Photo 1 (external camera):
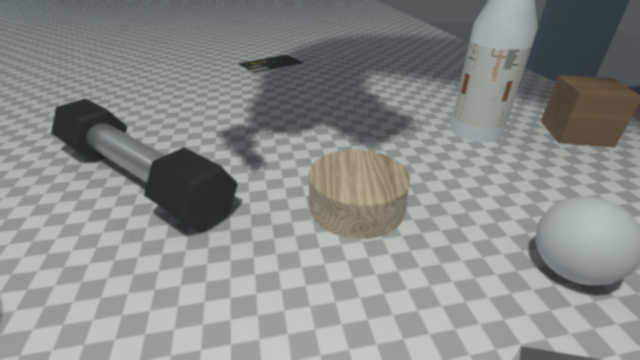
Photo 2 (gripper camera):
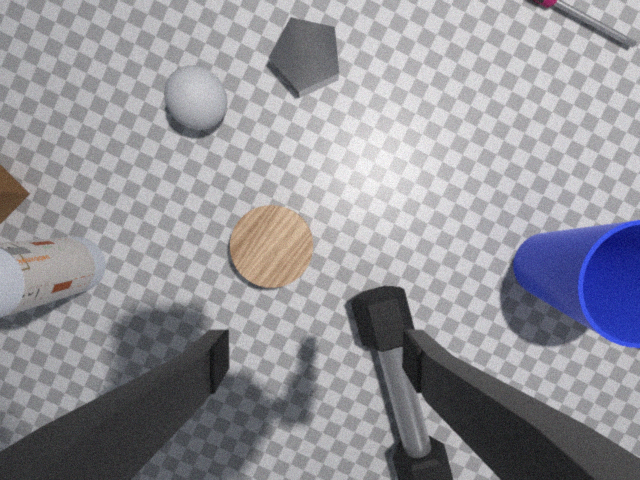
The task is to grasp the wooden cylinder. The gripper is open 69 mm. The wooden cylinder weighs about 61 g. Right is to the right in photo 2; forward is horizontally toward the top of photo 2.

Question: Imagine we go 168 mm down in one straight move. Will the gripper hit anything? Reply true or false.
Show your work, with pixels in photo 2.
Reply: Path of the gripper's tip: (316, 348) to (316, 275)
Height above the table: 175 mm to 6 mm
After 148 mm, a finger hits the wooden cylinder at (273, 287).
Answer: true
